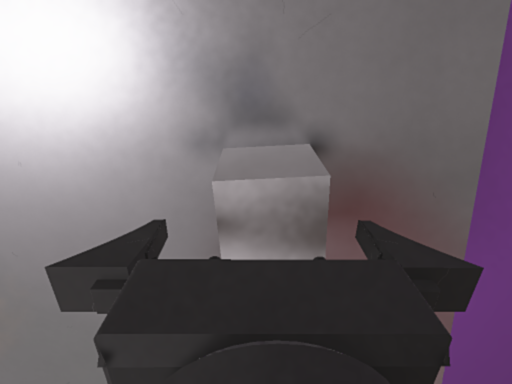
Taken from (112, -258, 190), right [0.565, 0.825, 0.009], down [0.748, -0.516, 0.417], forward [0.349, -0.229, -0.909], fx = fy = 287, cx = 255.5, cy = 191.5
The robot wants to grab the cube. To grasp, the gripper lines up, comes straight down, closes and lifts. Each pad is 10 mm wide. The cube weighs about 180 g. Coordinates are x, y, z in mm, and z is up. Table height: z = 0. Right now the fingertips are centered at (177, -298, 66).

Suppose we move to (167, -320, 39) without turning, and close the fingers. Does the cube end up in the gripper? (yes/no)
no

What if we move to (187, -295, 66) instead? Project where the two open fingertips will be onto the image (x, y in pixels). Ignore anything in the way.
(185, 237) and (370, 238)

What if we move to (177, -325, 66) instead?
(128, 252) and (310, 253)
